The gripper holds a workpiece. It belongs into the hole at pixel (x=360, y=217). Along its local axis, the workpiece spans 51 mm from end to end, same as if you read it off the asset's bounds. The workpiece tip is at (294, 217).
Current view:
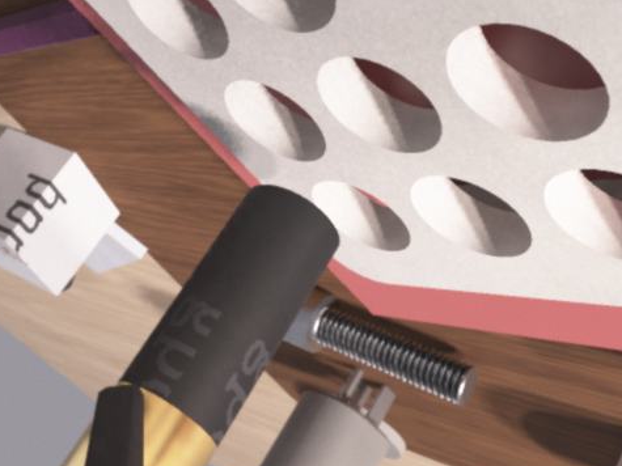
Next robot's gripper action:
Swing the workpiece's back end 4 degrees away from the camera, pivoting on its tip. Move the workpiece 7.9 mm right and 13.4 mm away from the camera. Then push it straight in.
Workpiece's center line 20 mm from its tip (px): (216, 337)
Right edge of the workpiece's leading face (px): (339, 246)
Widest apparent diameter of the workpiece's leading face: 106 px
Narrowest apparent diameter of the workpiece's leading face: 48 px
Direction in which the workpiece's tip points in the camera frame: [0.52, -0.75, 0.41]
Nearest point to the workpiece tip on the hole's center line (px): (322, 277)
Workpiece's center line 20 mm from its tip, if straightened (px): (214, 339)
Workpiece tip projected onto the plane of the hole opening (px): (336, 153)
